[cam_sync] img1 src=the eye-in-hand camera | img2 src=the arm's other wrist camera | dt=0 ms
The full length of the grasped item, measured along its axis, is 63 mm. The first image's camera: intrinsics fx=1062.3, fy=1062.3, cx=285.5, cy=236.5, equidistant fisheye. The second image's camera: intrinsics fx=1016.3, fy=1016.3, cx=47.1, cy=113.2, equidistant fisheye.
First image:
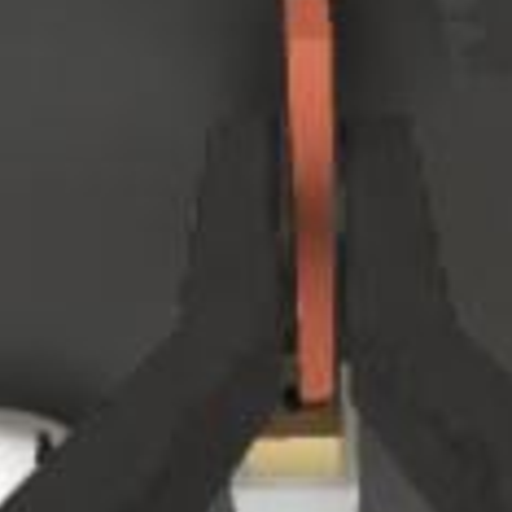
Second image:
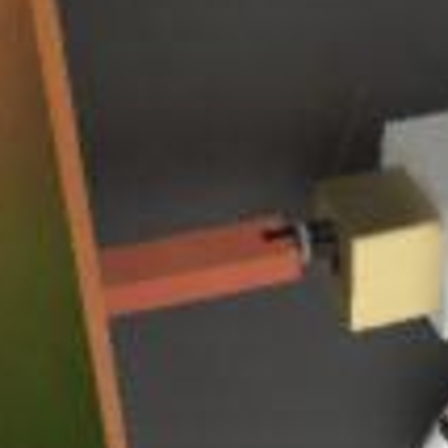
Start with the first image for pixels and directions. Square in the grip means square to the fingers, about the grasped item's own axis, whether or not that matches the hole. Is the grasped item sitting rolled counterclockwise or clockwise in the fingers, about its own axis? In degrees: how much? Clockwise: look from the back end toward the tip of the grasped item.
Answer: Unclear from this view: probably between 2° clockwise and 37° counterclockwise. A closer look or another angle would help.

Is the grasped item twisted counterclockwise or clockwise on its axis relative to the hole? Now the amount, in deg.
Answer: Can't tell exactly from this view: probably between 23° clockwise and 17° counterclockwise. I'd look again from closer, or from another side.
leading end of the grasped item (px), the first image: [315, 396]
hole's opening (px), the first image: [292, 395]
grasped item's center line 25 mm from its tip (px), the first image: [313, 281]
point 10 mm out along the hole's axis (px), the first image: [290, 353]
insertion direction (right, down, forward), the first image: [0.03, 0.64, 0.77]
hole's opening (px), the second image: [333, 256]
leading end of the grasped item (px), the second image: [333, 236]
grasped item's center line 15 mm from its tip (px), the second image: [203, 263]
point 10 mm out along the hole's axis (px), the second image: [249, 274]
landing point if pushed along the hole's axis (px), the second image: [334, 236]
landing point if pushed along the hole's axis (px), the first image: [315, 397]

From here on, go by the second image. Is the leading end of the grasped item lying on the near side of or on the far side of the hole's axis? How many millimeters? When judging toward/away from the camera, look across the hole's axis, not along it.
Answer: 2.1 mm to the near side

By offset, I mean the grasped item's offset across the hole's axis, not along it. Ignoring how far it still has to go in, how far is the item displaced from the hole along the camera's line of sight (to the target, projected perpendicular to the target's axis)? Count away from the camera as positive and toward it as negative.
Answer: -2.1 mm
